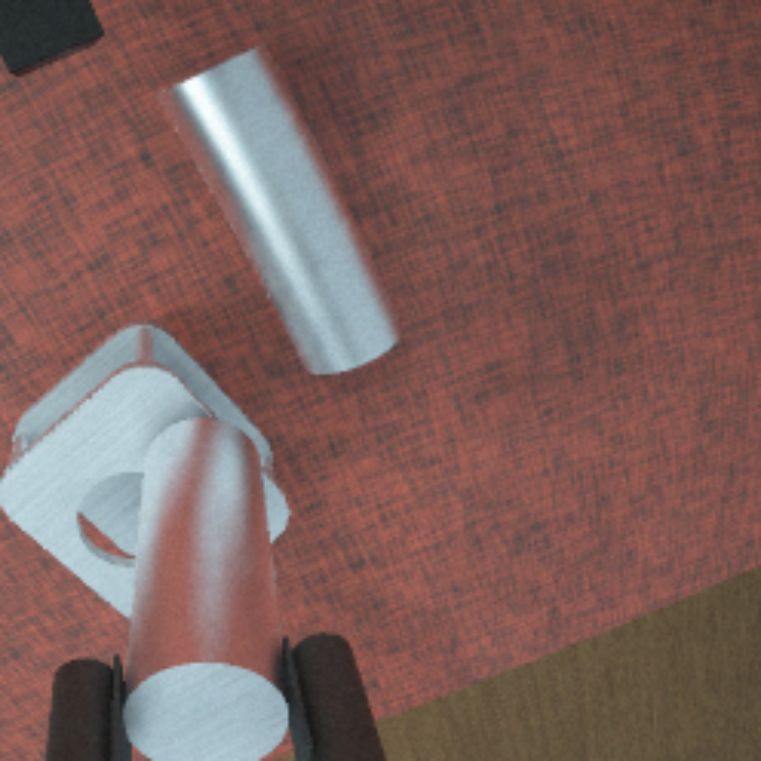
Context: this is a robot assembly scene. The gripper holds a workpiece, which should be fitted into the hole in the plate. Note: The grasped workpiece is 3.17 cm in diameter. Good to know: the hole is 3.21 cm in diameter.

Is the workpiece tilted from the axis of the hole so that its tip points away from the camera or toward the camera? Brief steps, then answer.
Tip at (202, 468)
50 mm back along its center line: (204, 584)
If it were straight, that would be at (218, 570)
The difference has a component of 13.8 px away from the camera
At about 3.67 px/mm, that's 13.8 / 3.67 = 3.8 mm
Its back end leans asin(3.8 / 50) = 4° that way, so its tip points toward the camera
Final answer: Toward

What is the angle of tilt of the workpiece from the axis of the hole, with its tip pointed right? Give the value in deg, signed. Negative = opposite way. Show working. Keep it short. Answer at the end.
Tip at (202, 468)
50 mm back along its center line: (204, 584)
If it were straight, that would be at (218, 570)
The difference has a component of 14.7 px left
At about 4.47 px/mm, that's 14.7 / 4.47 = 3.3 mm
Its back end leans asin(3.3 / 50) = 4° that way, so its tip points right
Final answer: 4

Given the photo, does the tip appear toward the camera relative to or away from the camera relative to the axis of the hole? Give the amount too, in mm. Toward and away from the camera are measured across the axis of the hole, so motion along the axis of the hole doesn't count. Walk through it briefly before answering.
Tip at (202, 468), hole at (132, 521)
Gap along the axis ≈ 3.3 mm
Pushed straight in, it lands at (202, 463)
Its miss has a component of 53.3 px toward the camera
Scale that way ≈ 3.1 px/mm
Offset = 53.3 / 3.1 = 17.2 mm
Final answer: Toward, 17.2 mm
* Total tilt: 6°
